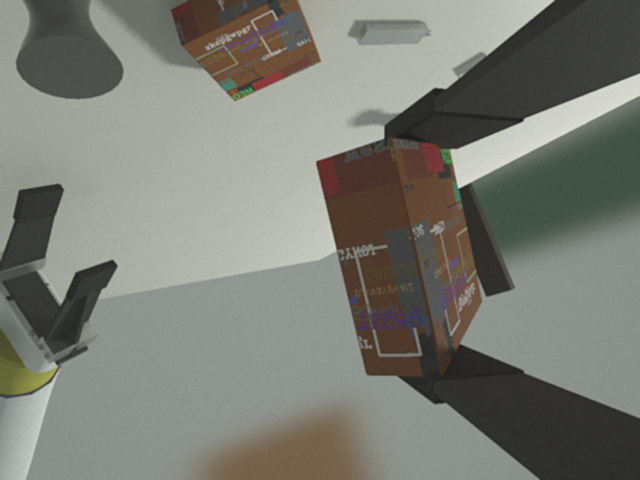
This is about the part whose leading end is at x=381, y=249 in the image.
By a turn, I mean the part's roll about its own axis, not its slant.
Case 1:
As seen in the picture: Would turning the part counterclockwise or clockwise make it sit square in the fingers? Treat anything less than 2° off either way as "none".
Clockwise
